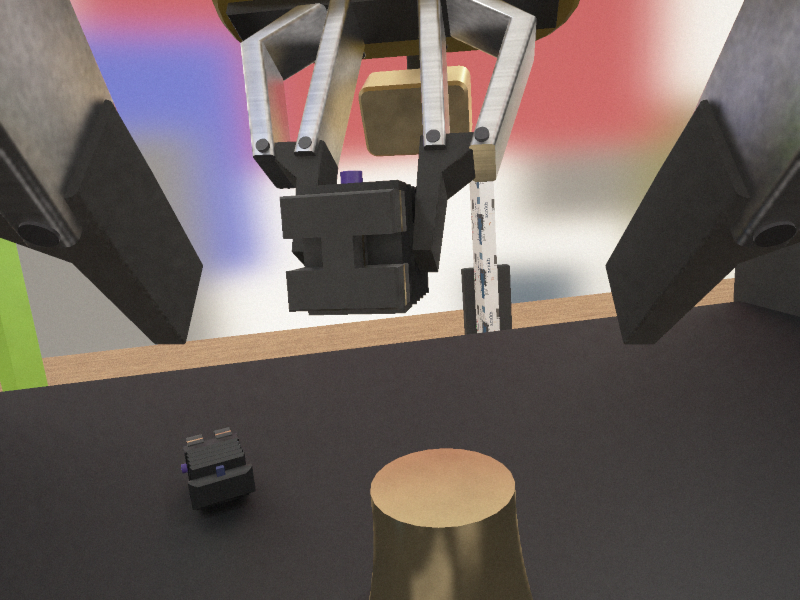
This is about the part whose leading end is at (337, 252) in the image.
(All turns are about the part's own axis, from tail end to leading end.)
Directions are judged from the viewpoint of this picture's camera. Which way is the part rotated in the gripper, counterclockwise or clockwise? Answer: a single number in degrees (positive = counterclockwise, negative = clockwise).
1.9
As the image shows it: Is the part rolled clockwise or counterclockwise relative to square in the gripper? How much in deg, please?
counterclockwise, 1.9 degrees
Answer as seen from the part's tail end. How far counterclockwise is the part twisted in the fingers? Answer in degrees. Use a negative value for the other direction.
-1.9
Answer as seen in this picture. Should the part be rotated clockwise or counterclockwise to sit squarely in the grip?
clockwise
